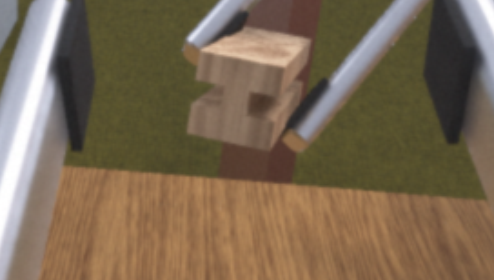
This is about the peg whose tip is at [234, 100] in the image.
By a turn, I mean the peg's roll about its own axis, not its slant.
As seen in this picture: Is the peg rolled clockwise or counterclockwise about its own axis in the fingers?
counterclockwise
